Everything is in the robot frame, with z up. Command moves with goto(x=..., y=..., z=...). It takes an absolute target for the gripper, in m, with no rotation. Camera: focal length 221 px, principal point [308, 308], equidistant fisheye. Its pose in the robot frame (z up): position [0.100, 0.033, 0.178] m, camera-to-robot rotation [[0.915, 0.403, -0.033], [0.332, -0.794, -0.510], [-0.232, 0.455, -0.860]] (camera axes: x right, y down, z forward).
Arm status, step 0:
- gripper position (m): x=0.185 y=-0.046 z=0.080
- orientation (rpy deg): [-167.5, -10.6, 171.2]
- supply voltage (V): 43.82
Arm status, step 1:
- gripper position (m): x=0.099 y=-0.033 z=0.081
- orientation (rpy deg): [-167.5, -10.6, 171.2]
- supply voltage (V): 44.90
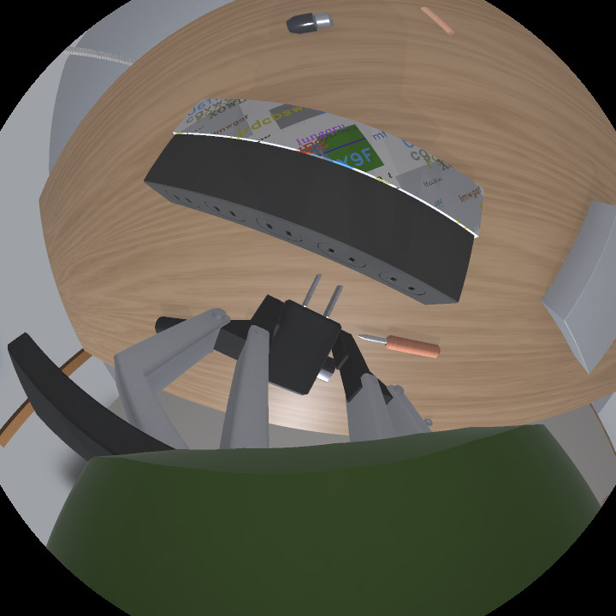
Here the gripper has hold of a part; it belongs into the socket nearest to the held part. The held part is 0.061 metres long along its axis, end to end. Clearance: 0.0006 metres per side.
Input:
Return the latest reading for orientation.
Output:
[-167.5, -10.6, 171.2]

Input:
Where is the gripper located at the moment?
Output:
x=0.099 y=-0.033 z=0.081

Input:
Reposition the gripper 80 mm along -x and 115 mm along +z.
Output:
goto(x=0.019, y=-0.033, z=0.196)

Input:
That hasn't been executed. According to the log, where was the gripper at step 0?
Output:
x=0.185 y=-0.046 z=0.080
